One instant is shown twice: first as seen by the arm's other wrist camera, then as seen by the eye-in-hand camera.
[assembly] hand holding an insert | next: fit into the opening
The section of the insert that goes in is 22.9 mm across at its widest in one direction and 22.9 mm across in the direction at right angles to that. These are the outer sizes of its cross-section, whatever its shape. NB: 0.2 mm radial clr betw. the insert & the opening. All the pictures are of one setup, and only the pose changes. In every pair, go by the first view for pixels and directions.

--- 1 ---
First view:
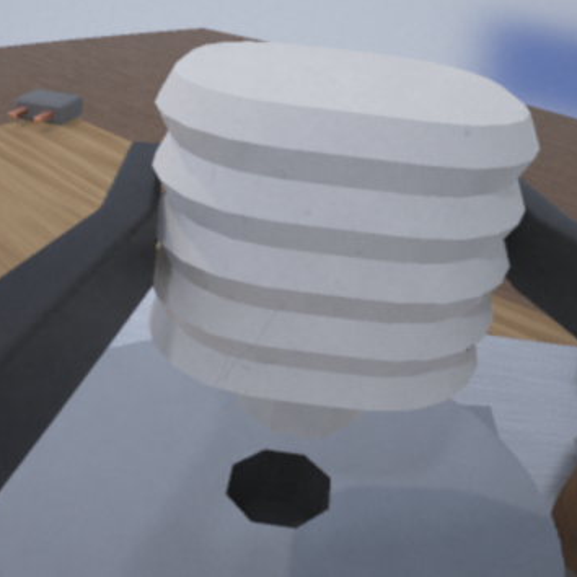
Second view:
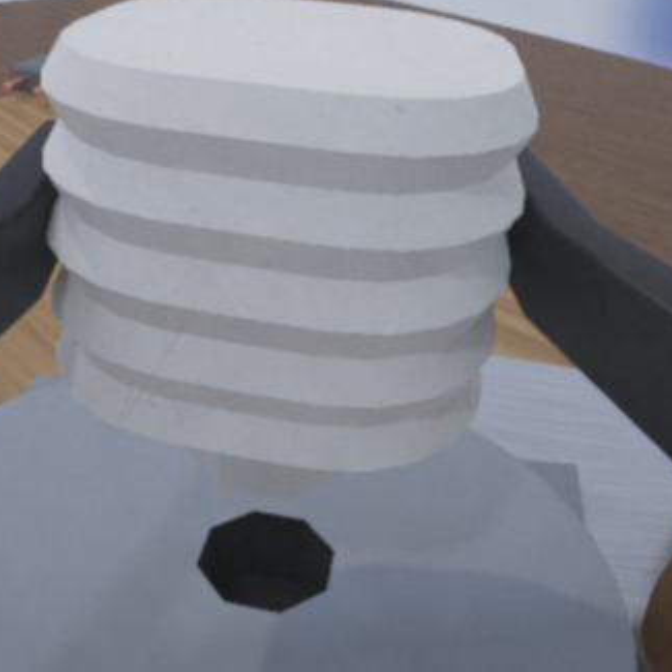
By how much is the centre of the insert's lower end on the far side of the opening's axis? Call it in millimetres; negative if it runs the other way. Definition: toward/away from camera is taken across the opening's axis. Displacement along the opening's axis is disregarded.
-6.0
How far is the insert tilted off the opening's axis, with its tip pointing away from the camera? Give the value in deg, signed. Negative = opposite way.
0
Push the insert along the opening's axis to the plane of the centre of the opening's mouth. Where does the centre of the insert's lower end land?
(276, 506)

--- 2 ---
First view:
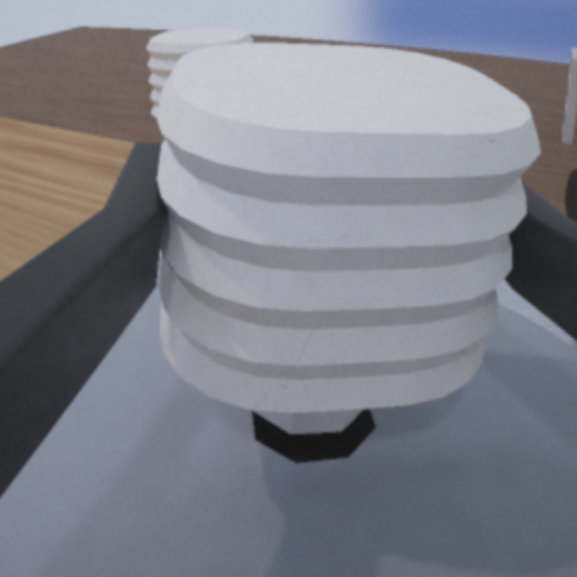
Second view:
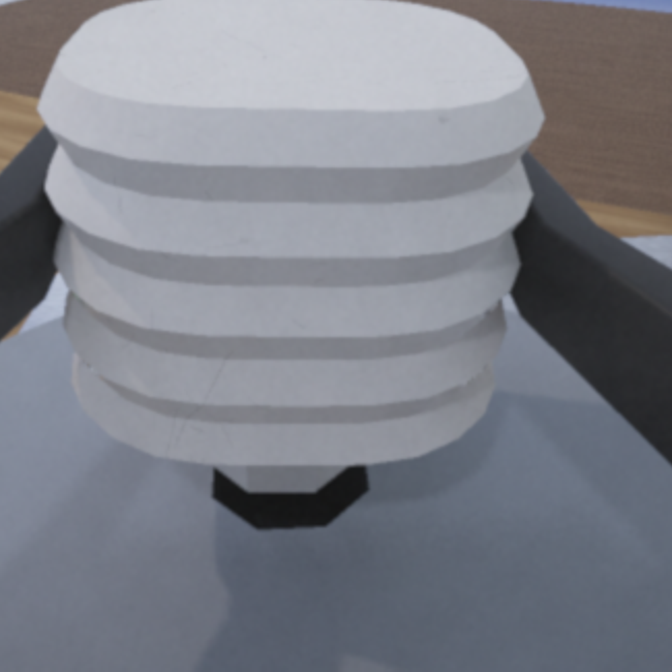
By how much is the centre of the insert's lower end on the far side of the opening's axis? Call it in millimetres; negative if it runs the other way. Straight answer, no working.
1.2
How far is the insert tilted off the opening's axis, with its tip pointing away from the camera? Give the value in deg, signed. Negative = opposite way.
1
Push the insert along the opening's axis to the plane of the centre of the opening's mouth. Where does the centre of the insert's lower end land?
(305, 412)

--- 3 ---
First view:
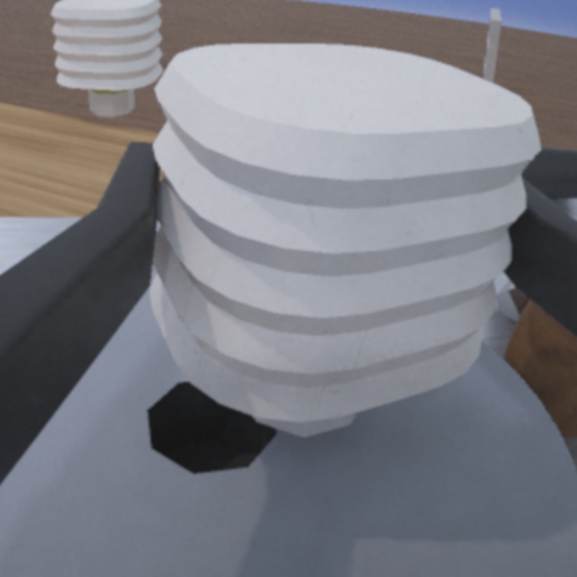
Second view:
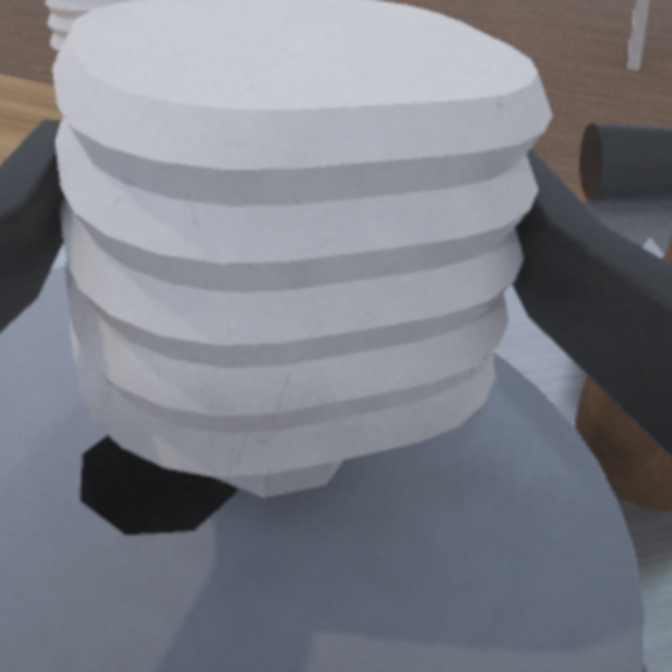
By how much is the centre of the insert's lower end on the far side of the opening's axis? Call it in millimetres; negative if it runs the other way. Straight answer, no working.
5.5
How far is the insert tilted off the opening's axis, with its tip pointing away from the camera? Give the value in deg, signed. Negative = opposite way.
-4
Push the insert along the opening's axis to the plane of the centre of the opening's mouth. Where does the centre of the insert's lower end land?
(298, 406)

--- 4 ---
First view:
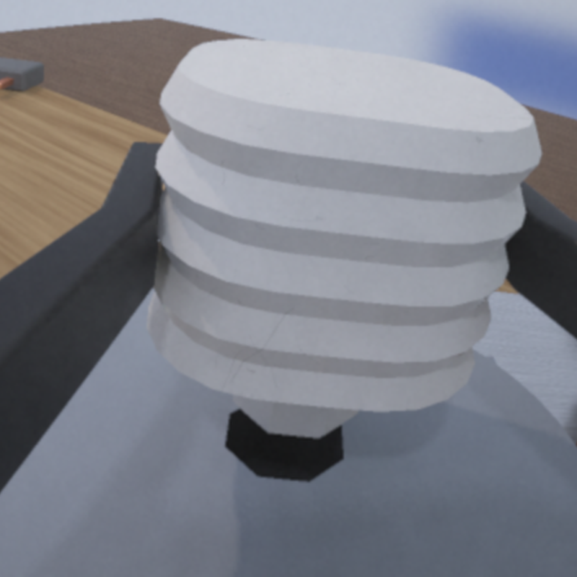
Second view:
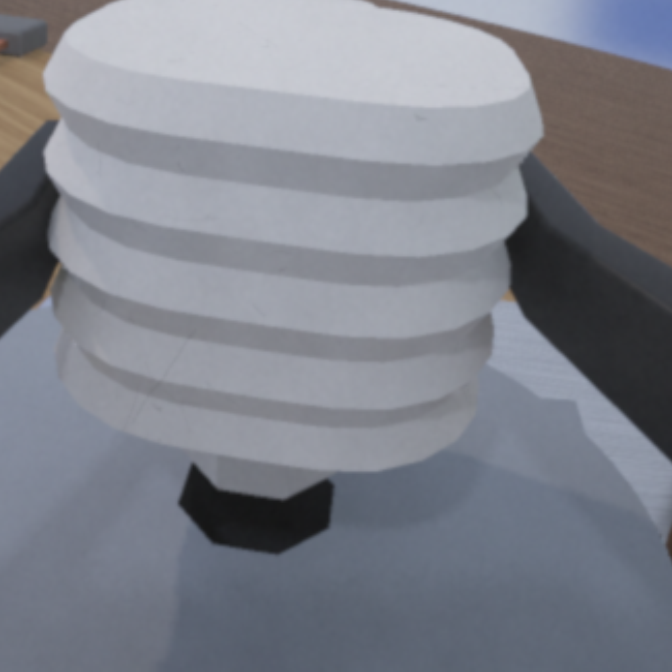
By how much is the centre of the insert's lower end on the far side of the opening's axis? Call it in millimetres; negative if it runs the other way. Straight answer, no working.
0.0
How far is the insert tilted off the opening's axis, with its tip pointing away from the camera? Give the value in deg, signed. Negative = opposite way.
0
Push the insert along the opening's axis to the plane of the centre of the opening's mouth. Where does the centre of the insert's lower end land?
(285, 436)
